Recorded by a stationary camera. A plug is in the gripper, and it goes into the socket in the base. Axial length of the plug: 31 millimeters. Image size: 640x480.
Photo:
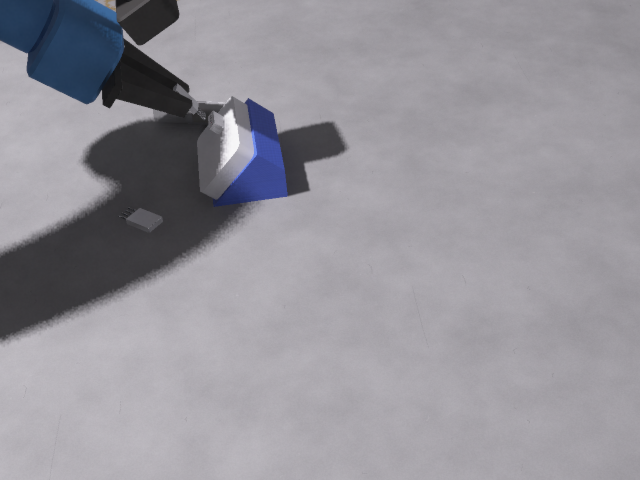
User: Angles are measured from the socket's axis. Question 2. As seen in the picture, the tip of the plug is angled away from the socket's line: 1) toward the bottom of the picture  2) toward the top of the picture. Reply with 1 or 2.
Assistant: 1
